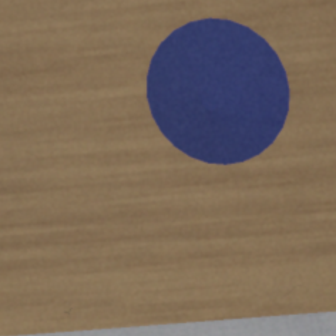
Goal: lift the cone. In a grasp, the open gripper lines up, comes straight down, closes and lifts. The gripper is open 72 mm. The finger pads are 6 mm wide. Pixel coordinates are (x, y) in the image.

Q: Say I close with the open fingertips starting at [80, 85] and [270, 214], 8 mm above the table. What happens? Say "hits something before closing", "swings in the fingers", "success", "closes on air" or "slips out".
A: closes on air
